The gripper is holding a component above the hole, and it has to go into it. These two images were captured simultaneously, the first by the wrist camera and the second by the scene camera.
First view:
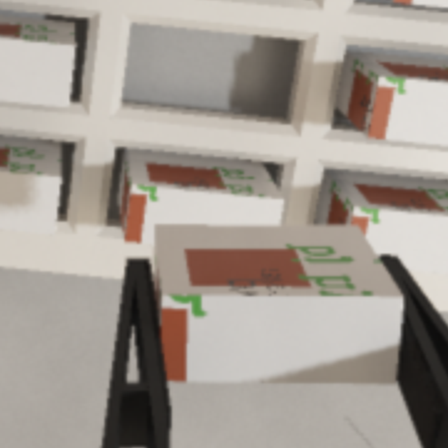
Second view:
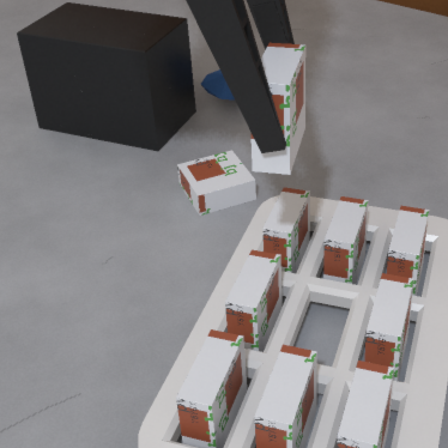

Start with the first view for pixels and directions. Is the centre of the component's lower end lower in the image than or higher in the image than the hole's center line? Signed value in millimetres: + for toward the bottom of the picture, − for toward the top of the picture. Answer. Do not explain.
14.7

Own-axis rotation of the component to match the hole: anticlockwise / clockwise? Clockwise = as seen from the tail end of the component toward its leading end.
clockwise

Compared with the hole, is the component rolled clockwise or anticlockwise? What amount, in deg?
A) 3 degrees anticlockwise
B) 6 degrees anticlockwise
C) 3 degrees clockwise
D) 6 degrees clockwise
B

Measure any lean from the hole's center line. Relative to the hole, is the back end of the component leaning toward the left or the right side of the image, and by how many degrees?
Toward the left side, 2 degrees

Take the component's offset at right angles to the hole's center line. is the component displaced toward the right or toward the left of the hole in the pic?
toward the left
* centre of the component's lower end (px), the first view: [253, 262]
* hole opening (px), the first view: [212, 75]
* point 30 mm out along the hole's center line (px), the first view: [230, 105]
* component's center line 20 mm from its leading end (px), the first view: [269, 308]
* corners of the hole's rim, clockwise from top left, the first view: [131, 23], [307, 41], [292, 126], [120, 109]
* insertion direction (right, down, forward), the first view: [0.03, -0.33, 0.94]
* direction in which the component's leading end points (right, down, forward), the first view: [0.07, -0.33, 0.94]
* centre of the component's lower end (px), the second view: [280, 149]
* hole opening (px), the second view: [320, 323]
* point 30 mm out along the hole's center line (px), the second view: [321, 264]
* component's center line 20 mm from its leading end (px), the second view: [279, 95]
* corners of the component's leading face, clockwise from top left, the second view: [271, 125], [305, 128], [290, 174], [252, 171]
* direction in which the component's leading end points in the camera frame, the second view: [0.01, 0.85, 0.53]
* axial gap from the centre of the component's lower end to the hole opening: 77.5 mm
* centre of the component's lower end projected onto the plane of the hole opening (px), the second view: [284, 315]
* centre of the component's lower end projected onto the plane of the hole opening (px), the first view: [201, 144]

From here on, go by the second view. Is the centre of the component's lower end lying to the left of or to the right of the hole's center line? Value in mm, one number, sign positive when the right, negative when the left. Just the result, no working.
-14.1
